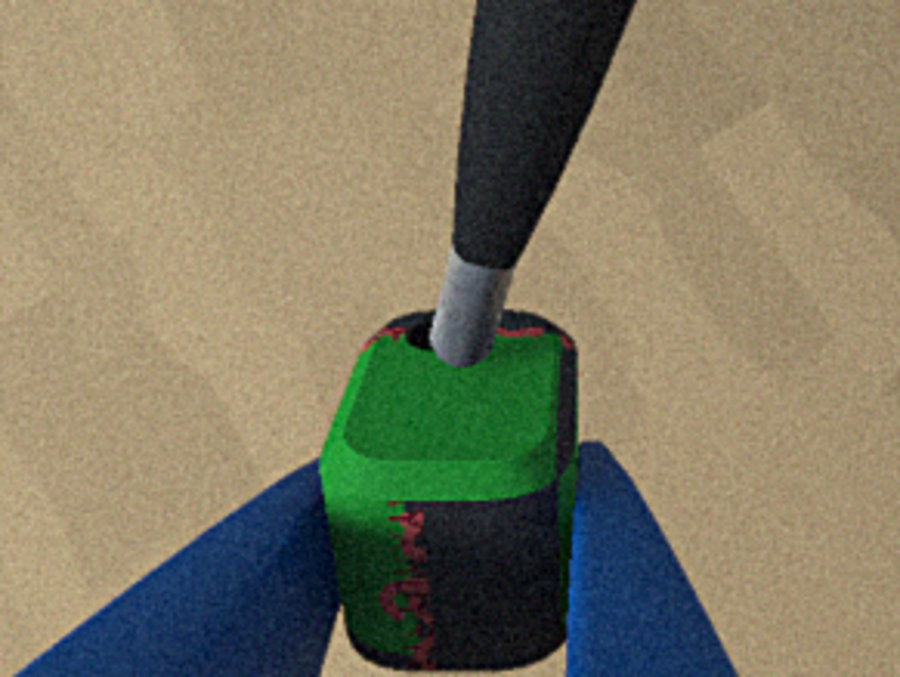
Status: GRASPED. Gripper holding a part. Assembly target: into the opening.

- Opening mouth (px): [438, 334]
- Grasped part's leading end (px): [459, 348]
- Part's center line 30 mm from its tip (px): [536, 65]
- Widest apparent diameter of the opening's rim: 64 px
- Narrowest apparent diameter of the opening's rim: 31 px
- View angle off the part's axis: 42 degrees
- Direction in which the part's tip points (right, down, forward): [-0.27, 0.68, 0.68]
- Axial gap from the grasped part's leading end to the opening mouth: 1.0 mm
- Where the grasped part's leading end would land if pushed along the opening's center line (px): [459, 357]

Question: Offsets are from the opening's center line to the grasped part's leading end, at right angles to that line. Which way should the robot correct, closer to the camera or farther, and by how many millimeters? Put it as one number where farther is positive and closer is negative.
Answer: +4.6 mm

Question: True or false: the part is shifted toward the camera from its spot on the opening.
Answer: True

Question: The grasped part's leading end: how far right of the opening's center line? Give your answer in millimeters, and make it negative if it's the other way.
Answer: +1.7

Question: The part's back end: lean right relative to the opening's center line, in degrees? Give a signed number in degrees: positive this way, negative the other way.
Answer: +13

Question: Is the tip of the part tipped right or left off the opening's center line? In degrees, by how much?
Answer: Left, 13 degrees

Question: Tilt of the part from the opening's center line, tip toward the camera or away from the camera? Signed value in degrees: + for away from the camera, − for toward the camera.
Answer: +19

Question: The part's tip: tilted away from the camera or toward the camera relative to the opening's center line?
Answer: Away
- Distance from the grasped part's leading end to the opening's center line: 4.9 mm
